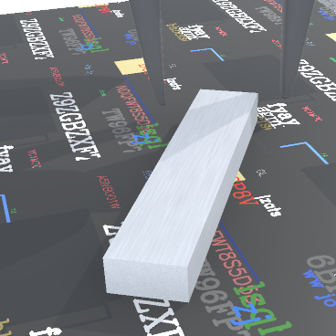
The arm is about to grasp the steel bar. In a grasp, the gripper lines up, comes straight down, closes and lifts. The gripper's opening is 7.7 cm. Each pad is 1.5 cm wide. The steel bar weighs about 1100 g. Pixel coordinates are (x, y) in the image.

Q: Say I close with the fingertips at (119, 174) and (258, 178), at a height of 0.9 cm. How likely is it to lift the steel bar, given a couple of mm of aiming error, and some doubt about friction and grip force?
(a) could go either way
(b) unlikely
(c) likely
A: a
